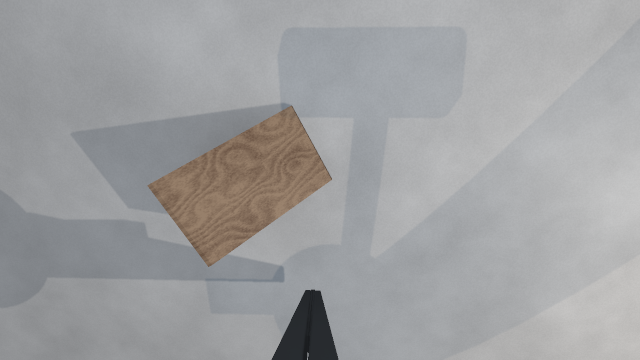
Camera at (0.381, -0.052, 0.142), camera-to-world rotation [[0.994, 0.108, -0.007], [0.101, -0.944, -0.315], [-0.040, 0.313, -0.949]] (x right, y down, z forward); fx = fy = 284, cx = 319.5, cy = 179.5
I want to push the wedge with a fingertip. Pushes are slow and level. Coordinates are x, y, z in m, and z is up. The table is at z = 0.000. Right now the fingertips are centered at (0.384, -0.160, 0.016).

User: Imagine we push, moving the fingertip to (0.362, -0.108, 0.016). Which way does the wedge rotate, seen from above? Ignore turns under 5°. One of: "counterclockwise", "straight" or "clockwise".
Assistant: counterclockwise

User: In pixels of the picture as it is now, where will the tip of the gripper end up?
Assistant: (279, 204)

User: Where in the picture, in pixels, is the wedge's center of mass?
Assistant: (241, 185)

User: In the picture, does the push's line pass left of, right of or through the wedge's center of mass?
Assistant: Right of it
